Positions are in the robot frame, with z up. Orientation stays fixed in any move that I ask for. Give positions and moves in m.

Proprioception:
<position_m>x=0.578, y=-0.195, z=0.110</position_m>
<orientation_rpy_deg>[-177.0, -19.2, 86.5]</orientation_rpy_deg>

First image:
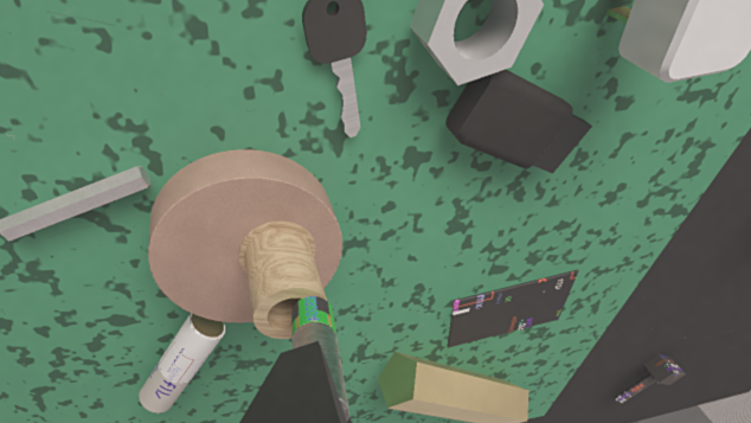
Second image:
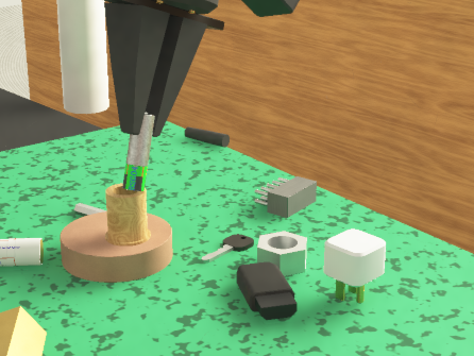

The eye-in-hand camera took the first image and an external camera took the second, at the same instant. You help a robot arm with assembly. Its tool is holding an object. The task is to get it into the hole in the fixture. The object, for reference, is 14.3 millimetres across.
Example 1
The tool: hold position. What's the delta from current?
x=0.000, y=0.000, z=0.000
